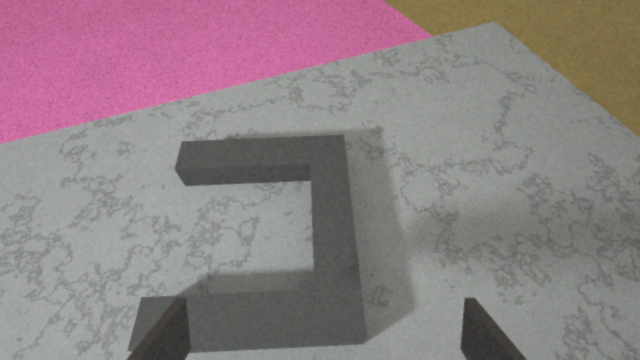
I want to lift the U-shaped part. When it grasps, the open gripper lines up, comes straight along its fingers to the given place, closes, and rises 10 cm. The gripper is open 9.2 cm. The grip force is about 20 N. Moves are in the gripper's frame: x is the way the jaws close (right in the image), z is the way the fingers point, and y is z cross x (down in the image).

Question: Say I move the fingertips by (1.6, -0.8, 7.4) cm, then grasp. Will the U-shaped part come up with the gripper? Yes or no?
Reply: Yes

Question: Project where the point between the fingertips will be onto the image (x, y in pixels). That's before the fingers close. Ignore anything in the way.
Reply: (352, 226)

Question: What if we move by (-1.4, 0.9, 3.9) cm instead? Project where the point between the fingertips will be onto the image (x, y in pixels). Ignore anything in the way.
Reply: (294, 286)

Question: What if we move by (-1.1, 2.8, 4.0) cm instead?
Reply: (302, 321)

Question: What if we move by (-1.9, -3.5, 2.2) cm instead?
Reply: (275, 205)

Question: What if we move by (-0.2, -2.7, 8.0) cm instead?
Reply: (319, 190)

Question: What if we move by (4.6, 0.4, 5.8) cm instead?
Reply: (412, 259)

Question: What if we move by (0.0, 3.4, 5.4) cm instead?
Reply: (324, 314)

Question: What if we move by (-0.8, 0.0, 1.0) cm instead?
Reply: (301, 305)
